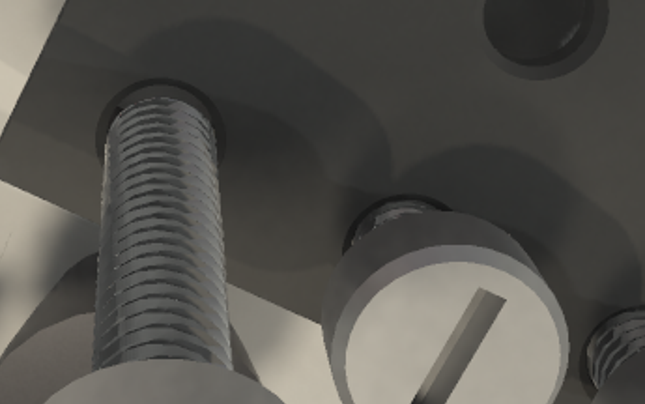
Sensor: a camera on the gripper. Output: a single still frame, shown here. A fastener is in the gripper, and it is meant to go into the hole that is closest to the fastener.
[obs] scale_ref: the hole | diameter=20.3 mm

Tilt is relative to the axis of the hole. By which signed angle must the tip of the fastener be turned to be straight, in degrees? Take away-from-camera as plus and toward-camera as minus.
+11°
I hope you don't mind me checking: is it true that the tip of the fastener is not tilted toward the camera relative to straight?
No
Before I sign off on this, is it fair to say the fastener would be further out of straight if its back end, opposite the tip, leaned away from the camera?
Yes
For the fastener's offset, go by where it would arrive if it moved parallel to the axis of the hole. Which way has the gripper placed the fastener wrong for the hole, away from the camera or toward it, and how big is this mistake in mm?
Toward the camera, 1 mm.
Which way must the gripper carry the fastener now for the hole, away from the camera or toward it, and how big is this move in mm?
Away from the camera, 1 mm.
